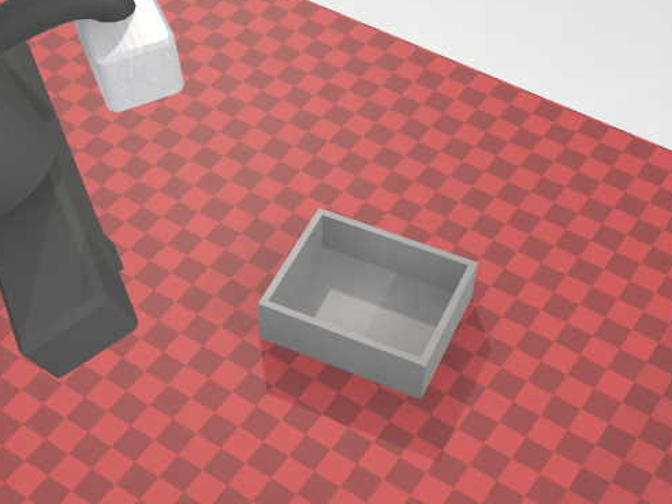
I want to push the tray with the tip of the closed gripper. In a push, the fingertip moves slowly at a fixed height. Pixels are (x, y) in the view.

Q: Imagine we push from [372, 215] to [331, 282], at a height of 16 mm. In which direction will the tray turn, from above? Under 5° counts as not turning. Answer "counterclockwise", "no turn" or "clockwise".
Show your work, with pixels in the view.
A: In the view, it goes mostly down.
The center of mass is at [367, 305]. Projected to the push's height, it's at [368, 298].
The push's line passes left of the center of mass.
Pushing down, left of the center of mass, turns it counterclockwise.
Answer: counterclockwise
